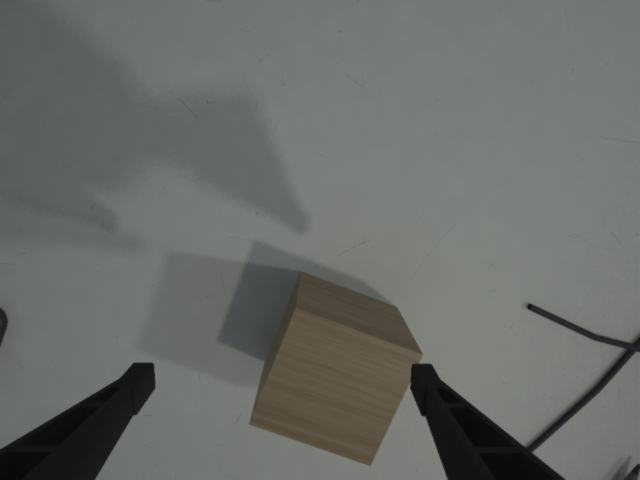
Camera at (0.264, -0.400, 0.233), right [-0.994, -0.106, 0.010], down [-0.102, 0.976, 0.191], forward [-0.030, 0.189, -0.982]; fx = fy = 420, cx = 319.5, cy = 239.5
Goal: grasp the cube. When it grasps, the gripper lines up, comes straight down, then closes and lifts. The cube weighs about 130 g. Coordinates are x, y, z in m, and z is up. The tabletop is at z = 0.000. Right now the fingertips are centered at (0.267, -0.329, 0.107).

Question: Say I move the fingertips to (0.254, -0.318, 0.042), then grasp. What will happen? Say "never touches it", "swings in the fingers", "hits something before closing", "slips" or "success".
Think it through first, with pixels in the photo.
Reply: Open fingertips: (233, 331) and (405, 332)
Their height above the table: 0.042 m
Way in: a finger hits the cube at (414, 356).
Answer: hits something before closing
